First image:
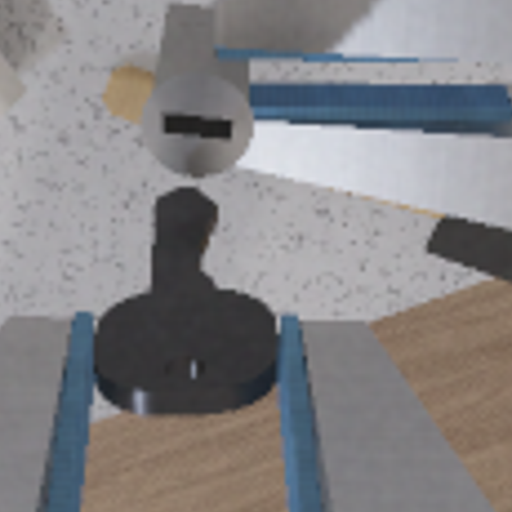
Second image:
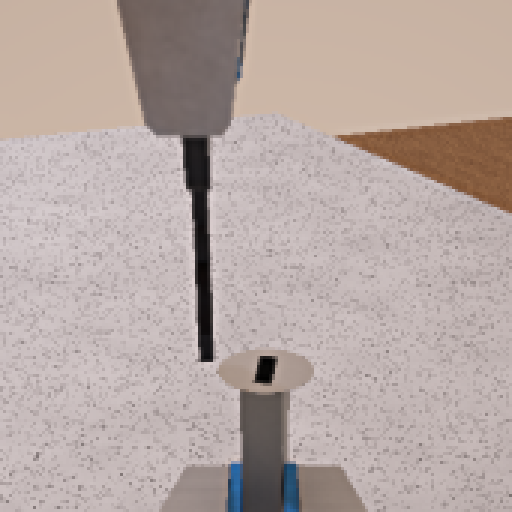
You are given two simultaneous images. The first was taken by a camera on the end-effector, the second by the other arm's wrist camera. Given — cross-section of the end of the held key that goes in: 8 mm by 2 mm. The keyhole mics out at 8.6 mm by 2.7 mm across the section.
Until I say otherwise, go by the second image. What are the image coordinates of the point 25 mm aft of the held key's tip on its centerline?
(199, 185)

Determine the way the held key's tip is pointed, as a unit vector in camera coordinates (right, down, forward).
[0.00, 0.83, 0.56]

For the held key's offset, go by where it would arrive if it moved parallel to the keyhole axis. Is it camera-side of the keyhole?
No.

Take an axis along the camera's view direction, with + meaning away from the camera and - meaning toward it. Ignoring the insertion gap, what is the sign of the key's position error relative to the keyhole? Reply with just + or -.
+

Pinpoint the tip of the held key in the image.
(206, 357)

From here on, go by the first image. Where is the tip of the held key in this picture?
(187, 193)

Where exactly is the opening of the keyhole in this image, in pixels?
(197, 126)

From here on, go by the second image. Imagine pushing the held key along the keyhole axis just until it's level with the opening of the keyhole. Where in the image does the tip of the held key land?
(206, 366)

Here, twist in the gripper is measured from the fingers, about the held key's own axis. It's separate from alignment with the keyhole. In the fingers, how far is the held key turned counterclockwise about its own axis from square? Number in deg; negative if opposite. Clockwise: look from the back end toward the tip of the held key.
4

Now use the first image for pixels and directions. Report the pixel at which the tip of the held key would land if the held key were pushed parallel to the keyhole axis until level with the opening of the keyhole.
(188, 188)

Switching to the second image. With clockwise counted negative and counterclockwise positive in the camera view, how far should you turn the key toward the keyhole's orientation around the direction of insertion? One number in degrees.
-9°

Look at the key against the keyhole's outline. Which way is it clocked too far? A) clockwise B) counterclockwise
B

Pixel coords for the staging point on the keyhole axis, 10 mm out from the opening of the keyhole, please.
(266, 305)

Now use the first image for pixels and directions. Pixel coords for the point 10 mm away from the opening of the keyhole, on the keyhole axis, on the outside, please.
(193, 161)

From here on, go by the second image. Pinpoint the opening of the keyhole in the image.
(266, 370)

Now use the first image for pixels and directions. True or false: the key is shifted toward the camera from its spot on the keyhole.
False

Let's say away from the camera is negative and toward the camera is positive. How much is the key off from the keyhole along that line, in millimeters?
-8.6 mm
